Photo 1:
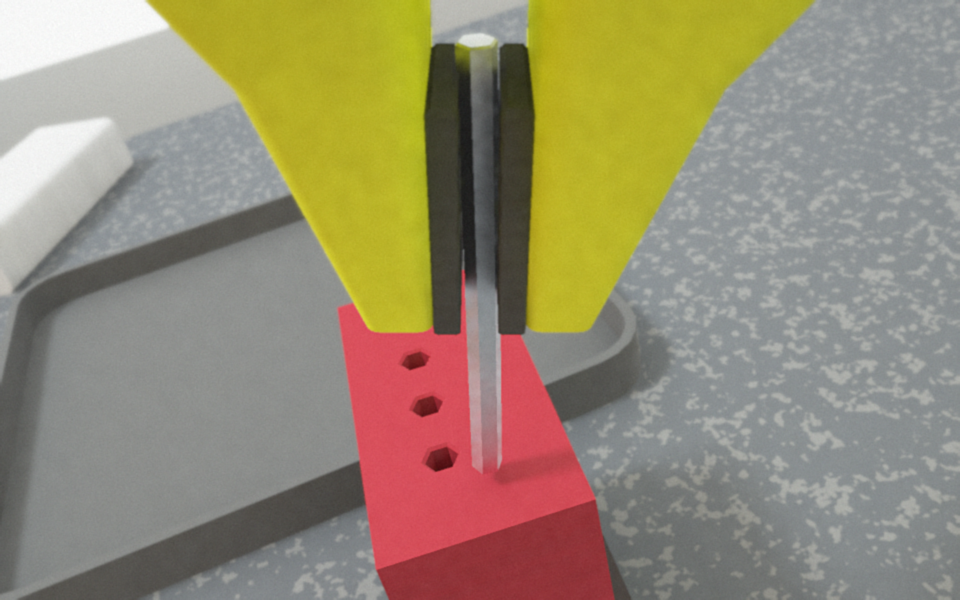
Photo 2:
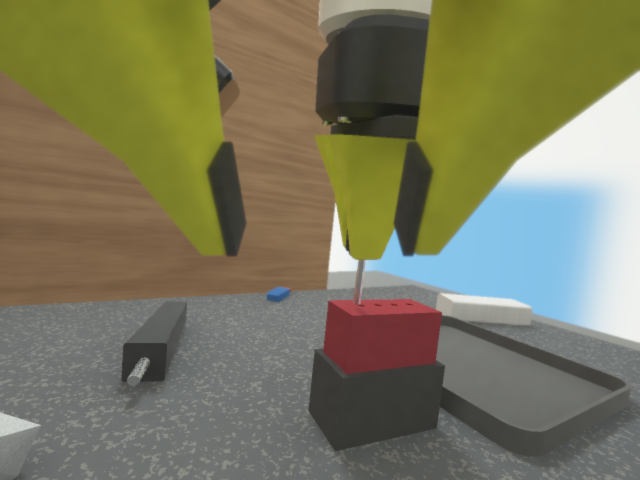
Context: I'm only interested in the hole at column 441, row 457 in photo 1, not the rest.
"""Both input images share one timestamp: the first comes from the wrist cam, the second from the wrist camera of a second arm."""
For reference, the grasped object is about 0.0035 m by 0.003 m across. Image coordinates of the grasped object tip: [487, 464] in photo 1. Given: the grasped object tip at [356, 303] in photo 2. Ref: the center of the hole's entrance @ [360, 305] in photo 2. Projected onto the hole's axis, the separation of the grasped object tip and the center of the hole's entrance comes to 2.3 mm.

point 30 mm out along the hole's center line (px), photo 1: [373, 248]
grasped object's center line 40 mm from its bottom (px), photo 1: [479, 145]
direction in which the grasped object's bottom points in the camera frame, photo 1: [0.02, 0.80, 0.61]
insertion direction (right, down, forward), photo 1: [0.20, 0.80, 0.56]
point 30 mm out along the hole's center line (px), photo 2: [367, 245]
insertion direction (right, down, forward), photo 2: [-0.10, 0.99, 0.07]
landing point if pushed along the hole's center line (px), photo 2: [355, 308]
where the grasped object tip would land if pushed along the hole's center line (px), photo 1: [490, 478]
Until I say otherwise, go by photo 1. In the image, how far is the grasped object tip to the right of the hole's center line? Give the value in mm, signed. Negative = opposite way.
4.9
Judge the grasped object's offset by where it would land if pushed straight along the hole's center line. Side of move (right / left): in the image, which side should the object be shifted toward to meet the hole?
Left
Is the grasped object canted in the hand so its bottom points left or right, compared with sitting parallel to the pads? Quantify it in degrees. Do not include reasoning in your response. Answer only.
right, 1 deg
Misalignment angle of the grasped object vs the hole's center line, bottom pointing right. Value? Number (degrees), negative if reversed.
-9
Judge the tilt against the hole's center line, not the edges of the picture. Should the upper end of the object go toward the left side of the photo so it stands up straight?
Yes
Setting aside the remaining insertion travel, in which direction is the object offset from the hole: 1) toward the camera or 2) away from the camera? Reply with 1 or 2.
1
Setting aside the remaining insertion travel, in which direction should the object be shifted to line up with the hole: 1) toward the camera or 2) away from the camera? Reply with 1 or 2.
2
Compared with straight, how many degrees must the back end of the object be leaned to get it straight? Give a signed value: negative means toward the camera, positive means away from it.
+5°
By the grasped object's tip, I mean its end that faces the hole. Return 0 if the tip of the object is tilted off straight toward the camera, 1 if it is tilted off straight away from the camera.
1
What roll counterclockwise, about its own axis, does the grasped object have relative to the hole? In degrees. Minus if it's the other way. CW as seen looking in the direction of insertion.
1
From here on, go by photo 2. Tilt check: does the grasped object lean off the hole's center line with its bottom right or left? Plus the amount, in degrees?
left, 1 deg
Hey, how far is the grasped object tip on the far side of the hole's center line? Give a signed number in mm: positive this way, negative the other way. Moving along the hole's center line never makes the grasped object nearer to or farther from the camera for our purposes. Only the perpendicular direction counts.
-7.2
